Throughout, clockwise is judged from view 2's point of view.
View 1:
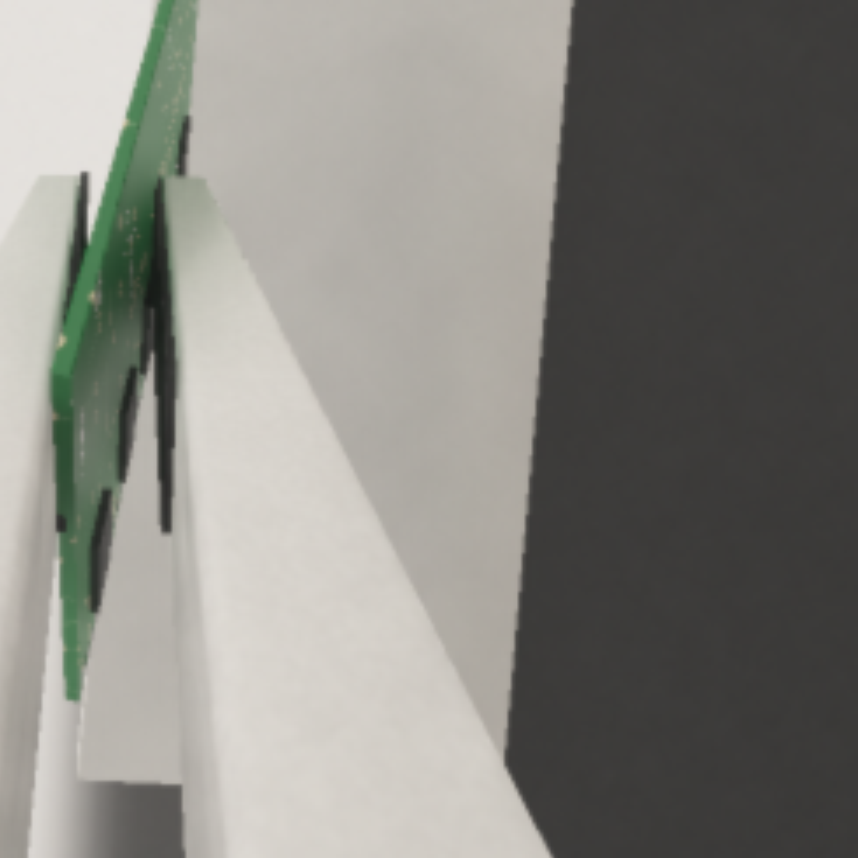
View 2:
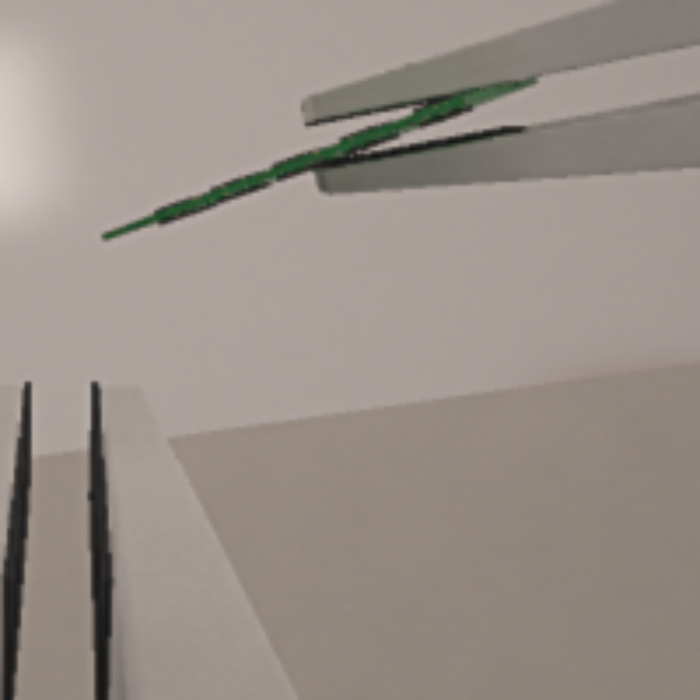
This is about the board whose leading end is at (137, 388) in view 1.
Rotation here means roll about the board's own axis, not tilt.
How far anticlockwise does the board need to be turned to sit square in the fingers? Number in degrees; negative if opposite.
-11
